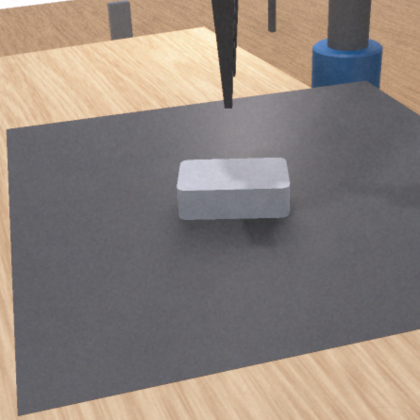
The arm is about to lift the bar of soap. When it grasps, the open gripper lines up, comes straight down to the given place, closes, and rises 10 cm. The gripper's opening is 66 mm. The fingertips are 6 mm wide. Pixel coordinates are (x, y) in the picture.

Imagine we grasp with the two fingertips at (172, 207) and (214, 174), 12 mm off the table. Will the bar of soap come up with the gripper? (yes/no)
no
